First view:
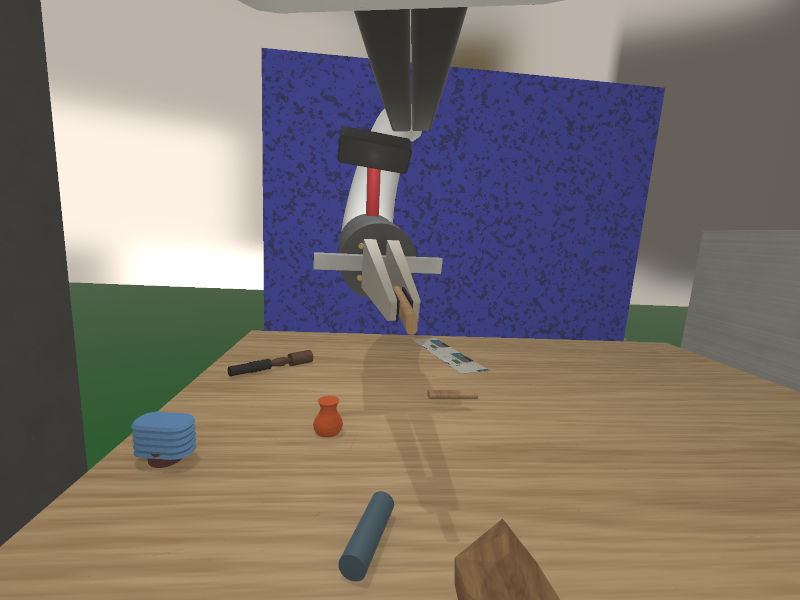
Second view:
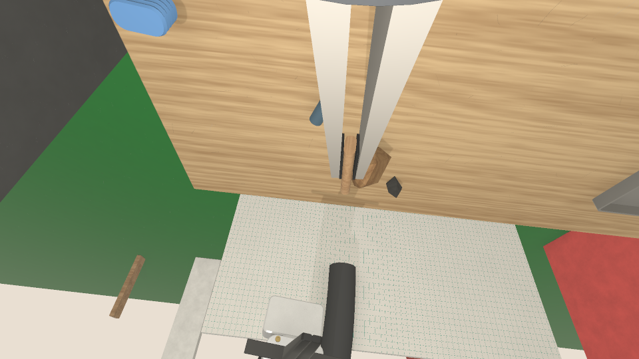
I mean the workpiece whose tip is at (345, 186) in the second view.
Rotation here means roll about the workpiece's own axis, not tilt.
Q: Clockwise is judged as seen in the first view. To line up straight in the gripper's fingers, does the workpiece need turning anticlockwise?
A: no
